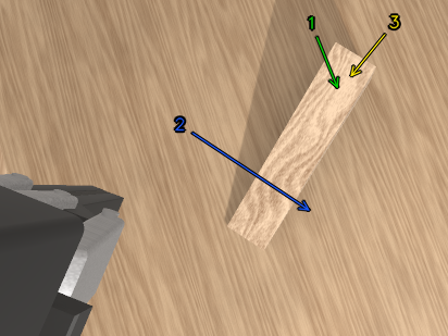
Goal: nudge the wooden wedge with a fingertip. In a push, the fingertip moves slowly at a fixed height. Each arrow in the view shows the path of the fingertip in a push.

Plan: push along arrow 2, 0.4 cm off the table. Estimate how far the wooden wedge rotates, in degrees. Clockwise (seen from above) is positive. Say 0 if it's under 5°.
-37
